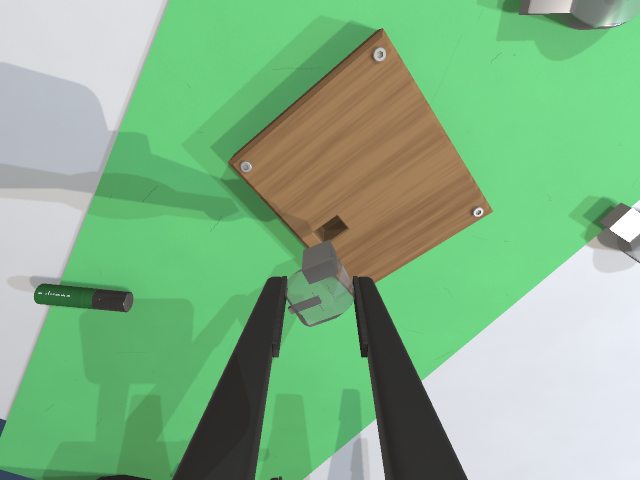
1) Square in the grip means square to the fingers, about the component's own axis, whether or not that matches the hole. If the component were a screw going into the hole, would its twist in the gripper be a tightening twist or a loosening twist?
It would be a loosening twist of 25 degrees.

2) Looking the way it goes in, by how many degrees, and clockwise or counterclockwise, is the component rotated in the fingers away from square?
It's rotated 25° counterclockwise away from square.

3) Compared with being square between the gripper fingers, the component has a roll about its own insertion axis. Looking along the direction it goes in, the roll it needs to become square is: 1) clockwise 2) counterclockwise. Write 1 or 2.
1

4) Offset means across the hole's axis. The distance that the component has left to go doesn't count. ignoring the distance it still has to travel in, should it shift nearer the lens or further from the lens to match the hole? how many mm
nearer the lens, 2.8 mm

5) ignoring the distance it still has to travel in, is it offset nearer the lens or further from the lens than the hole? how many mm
further from the lens, 2.8 mm

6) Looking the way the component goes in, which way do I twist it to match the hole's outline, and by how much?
Counterclockwise, 13°

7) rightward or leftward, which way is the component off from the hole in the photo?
leftward

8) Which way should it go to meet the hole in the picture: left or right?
Right
